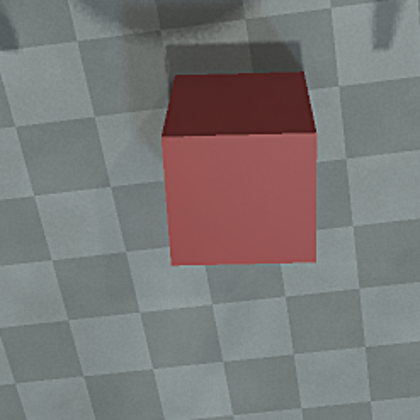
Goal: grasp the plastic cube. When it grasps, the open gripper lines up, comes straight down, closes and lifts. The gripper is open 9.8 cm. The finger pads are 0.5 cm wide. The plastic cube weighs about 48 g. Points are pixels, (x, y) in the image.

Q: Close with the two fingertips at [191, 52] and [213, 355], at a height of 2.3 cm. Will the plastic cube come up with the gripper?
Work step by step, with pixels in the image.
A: Way in: clear.
The fingers overlap it by 1.4 cm from their tips.
Width at the pads: 3.8 cm
Once gripped, the pads press on it about 10° from head-on.
Weight: about 48 g
Center of mass: [241, 163], 1.1 cm horizontally from the middle of where it's gripped
The pads can hold that.
Answer: Yes
